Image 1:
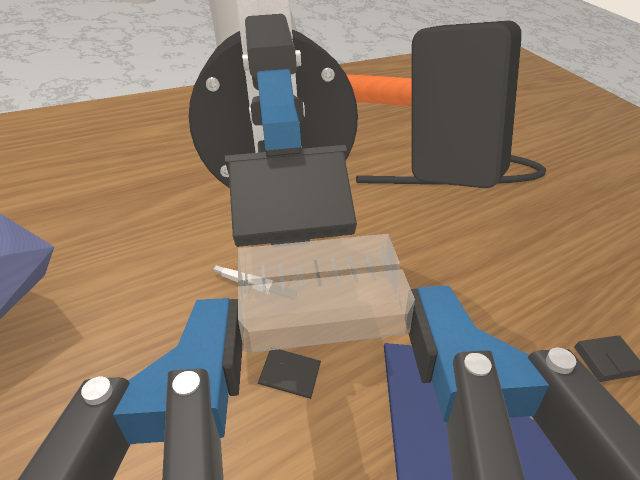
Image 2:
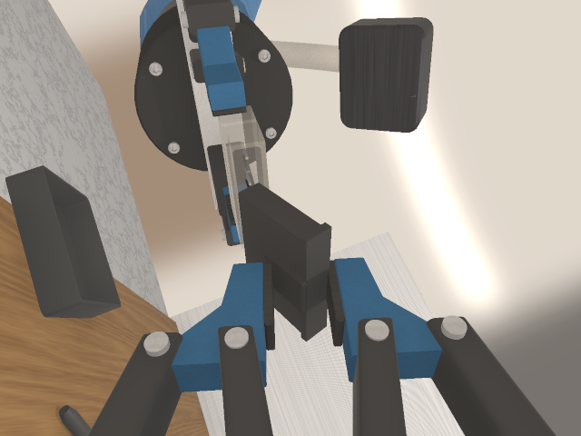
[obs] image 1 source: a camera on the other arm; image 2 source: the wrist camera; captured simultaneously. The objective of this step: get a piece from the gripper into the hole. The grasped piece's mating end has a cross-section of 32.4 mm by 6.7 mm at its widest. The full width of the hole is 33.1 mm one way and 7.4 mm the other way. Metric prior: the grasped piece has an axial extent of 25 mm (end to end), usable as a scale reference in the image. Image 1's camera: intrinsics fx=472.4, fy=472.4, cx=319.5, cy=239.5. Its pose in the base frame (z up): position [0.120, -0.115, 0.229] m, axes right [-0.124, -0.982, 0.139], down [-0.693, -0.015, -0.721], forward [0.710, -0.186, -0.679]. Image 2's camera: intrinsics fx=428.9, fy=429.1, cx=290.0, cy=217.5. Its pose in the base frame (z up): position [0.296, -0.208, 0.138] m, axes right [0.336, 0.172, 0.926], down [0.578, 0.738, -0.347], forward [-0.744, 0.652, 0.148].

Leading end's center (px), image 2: (253, 236)
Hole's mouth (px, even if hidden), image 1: (314, 257)
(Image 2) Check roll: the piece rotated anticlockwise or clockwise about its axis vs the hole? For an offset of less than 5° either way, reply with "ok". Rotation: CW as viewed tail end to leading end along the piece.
ok
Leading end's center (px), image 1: (295, 235)
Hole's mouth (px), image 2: (252, 199)
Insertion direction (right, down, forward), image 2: [-0.24, -0.61, 0.75]
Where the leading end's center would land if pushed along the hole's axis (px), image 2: (246, 210)
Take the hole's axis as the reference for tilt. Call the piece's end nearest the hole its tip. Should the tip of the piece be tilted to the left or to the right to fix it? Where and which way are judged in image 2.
The tip should be tilted to the right.
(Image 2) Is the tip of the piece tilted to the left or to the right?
The tip is tilted to the left.
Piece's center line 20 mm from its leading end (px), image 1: (288, 172)
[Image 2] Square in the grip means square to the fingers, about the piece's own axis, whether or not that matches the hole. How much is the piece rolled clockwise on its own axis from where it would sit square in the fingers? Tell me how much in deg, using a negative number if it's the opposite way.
0
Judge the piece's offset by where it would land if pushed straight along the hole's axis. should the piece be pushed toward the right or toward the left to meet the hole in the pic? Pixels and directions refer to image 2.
toward the right
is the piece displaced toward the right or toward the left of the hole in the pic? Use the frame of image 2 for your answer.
toward the left
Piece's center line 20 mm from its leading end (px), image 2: (303, 277)
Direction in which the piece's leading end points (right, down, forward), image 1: [0.13, 0.90, -0.41]
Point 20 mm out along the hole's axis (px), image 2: (266, 245)
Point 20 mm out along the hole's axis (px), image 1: (305, 210)
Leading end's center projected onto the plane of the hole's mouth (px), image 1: (300, 265)
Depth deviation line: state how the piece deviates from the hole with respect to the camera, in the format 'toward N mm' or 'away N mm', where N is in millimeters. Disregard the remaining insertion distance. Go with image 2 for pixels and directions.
away 3.2 mm
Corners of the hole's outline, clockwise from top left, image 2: (232, 150), (260, 145), (269, 240), (245, 244)
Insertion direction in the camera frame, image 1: [0.14, 0.62, -0.77]
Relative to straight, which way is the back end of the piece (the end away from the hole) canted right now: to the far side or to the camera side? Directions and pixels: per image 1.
Camera side
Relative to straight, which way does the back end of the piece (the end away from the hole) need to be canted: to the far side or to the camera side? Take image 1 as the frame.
Far side
